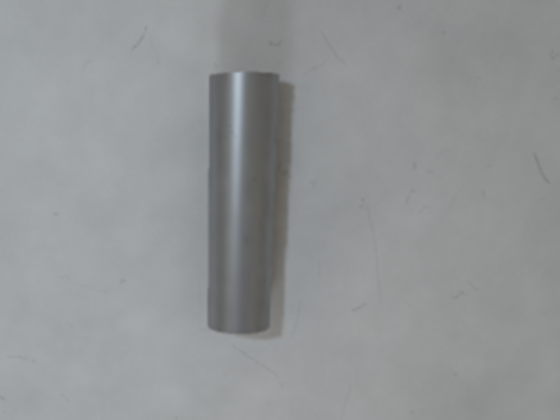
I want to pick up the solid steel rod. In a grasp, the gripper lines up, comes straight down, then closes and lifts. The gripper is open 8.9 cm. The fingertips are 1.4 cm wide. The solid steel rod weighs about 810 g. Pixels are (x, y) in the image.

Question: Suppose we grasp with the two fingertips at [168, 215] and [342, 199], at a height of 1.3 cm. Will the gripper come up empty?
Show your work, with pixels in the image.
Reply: Way in: clear.
The fingers overlap it by 2.0 cm from their tips.
Width at the pads: 3.3 cm
Once gripped, the pads press on it head-on.
Weight: about 810 g
Center of mass: [241, 208], 0.0 cm horizontally from the middle of where it's gripped
The pads can hold that.
Answer: No
